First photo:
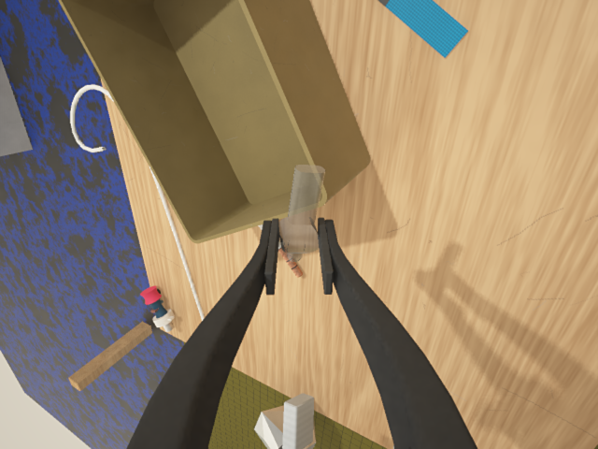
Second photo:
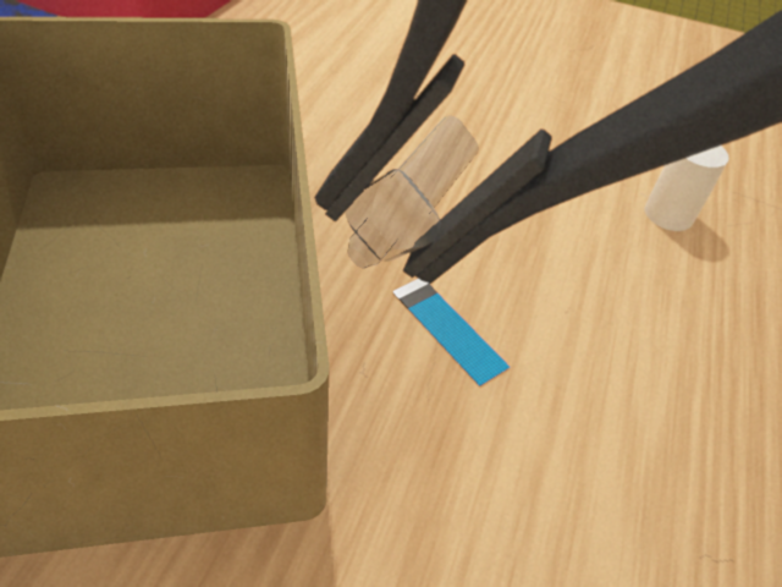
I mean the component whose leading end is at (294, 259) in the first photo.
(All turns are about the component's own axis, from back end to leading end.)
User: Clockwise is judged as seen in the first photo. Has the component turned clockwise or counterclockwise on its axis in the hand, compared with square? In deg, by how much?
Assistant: counterclockwise, 9 deg
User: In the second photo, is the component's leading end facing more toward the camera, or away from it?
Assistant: toward
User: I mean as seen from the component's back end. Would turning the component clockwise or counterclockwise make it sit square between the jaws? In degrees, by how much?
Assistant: clockwise, 9 deg
